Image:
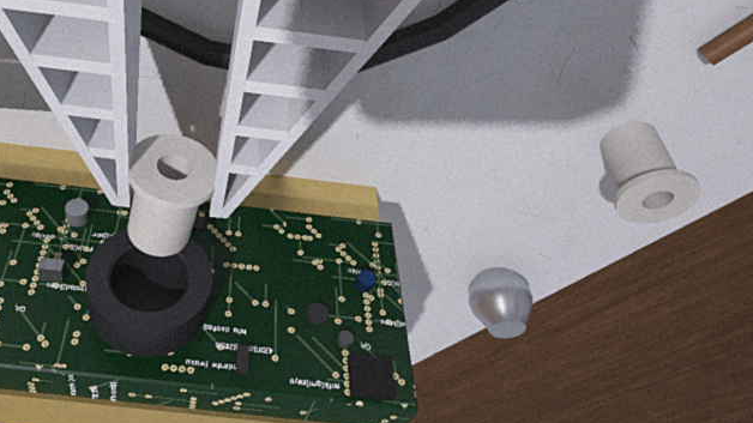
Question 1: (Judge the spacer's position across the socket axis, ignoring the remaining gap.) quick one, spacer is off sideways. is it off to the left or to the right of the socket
to the right
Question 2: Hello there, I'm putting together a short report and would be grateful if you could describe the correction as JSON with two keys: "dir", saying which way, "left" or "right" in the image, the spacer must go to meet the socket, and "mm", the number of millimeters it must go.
{"dir": "left", "mm": 1.6}
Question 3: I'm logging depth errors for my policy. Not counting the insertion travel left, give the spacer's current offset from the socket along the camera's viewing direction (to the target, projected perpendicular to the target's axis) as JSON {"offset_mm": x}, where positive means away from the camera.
{"offset_mm": 11.5}
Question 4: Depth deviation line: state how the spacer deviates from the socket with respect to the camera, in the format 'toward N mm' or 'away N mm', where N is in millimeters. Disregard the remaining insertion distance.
away 11.5 mm
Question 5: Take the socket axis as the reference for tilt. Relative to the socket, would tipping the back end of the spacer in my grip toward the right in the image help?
No
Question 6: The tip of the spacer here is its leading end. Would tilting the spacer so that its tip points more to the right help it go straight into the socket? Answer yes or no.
yes
